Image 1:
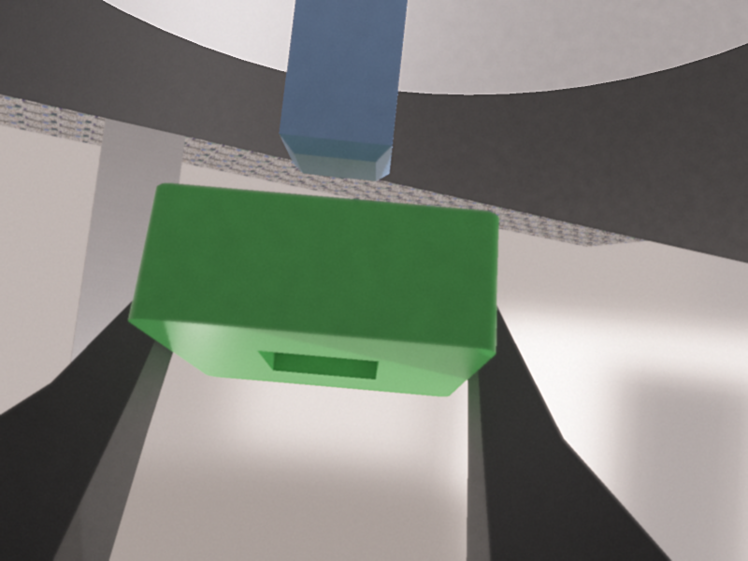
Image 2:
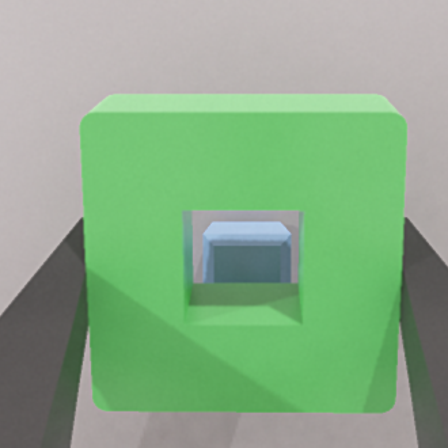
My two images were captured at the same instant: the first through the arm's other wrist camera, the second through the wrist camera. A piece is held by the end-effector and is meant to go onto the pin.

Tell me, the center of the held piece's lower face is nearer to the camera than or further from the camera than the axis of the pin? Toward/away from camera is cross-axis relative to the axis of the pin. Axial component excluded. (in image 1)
further
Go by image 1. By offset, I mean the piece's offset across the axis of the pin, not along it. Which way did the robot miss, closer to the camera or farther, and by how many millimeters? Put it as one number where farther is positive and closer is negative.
+9 mm
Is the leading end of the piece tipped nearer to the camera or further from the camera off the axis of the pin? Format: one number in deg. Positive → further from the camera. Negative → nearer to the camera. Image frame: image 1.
13
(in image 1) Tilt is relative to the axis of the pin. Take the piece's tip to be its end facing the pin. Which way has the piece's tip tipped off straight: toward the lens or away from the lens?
Away from the lens, by 13°.
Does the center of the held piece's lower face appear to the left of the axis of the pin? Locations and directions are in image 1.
no
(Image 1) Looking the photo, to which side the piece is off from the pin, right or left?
Right
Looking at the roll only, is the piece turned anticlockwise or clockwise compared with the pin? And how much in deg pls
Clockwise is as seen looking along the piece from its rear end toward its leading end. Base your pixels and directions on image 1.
0 degrees
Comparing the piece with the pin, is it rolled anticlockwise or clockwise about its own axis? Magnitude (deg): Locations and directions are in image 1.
0 degrees
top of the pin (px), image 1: [337, 168]
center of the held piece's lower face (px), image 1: [333, 255]
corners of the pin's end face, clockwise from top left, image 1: [293, 153], [375, 162], [375, 181], [302, 173]
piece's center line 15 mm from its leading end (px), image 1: [323, 346]
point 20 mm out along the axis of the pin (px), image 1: [322, 301]
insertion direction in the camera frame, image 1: [0.11, -0.99, 0.08]
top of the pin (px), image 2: [247, 279]
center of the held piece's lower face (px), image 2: [245, 232]
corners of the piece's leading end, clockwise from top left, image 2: [101, 94], [390, 94], [380, 362], [112, 360]
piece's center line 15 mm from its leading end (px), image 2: [243, 262]
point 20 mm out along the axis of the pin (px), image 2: [247, 292]
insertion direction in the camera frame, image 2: [0.00, -0.02, 1.00]
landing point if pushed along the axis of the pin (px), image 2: [245, 229]
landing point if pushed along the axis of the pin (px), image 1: [341, 182]
